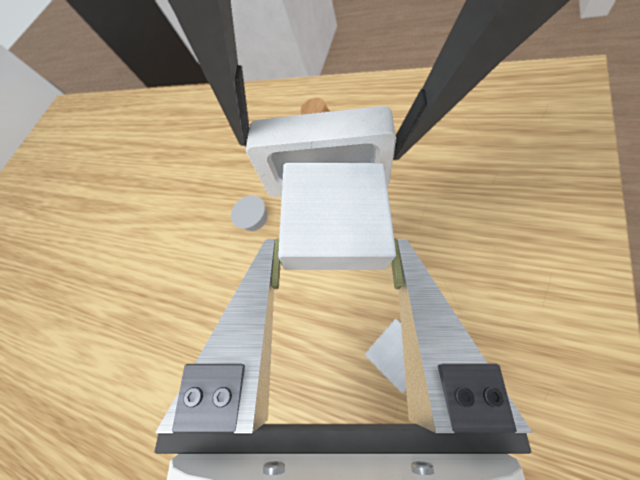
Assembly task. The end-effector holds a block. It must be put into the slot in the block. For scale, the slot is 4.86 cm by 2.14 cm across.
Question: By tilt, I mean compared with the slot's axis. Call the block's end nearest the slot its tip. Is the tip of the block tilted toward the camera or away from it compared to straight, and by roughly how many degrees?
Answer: Toward the camera, 1.6°

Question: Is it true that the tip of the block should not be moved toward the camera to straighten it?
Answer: Yes

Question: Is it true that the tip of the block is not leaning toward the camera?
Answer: No

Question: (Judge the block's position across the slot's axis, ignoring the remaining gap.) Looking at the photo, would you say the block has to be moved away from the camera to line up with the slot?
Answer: Yes

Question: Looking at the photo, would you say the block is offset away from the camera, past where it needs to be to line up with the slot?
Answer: No

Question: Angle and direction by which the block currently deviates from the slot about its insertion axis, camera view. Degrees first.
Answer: 8.8° clockwise

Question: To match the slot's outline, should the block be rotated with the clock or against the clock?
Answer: against

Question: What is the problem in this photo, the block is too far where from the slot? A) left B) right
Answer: B

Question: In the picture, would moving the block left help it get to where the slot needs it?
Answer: Yes

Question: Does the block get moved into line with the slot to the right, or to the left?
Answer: left
